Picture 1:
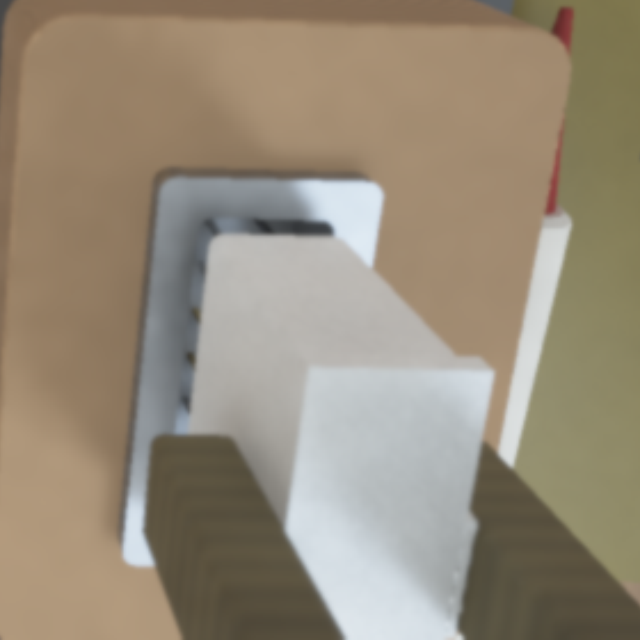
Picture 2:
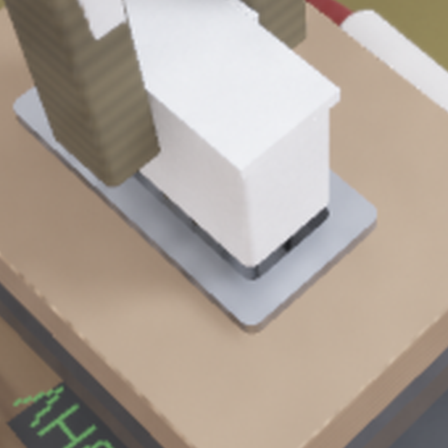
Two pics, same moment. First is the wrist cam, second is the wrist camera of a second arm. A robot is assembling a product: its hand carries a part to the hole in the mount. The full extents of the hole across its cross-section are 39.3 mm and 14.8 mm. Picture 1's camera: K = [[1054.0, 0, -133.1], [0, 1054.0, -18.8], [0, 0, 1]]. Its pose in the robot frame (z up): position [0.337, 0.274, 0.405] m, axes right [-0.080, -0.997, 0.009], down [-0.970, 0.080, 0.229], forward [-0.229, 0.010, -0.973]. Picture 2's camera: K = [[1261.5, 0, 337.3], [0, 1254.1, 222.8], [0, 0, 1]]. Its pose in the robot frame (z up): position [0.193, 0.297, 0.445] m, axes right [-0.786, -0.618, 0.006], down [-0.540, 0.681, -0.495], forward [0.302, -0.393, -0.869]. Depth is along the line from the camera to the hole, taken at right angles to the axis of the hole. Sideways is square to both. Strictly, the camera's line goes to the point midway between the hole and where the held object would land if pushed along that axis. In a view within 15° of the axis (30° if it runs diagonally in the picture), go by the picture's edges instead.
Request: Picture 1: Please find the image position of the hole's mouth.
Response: (247, 382)
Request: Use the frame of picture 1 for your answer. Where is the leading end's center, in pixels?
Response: (257, 400)
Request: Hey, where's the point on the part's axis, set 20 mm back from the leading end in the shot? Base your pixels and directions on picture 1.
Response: (340, 538)
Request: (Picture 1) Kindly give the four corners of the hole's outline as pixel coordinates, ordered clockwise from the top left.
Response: (199, 217), (337, 220), (291, 535), (163, 532)
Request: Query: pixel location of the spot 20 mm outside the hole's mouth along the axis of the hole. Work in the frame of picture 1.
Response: (325, 512)
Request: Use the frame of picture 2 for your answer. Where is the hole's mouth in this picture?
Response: (190, 158)
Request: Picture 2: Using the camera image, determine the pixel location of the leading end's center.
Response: (188, 145)
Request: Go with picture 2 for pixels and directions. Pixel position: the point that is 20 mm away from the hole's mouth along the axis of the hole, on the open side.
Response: (175, 68)
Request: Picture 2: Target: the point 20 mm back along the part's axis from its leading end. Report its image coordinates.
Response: (172, 52)
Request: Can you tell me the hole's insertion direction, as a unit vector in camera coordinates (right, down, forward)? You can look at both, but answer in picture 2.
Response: [-0.01, 0.50, 0.87]
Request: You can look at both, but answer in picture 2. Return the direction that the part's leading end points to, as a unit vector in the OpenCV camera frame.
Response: [-0.01, 0.50, 0.87]
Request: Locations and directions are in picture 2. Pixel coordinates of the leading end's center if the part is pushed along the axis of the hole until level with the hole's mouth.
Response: (190, 158)
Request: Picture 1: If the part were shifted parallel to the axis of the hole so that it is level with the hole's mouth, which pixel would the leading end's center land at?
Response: (246, 382)
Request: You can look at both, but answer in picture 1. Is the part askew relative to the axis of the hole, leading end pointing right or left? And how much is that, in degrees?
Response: 0°
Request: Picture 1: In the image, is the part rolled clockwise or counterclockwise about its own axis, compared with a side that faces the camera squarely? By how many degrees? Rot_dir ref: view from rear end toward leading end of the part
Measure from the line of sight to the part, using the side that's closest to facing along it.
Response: clockwise, 33°
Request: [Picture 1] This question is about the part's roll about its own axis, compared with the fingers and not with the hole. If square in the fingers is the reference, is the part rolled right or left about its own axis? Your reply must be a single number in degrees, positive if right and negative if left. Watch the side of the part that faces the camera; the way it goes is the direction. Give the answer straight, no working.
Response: 0
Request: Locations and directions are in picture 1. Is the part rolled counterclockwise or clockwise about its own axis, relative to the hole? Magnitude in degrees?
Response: 0°
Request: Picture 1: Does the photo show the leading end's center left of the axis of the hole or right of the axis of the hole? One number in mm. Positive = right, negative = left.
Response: 0
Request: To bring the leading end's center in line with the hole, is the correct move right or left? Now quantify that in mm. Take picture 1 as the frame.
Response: 0 mm
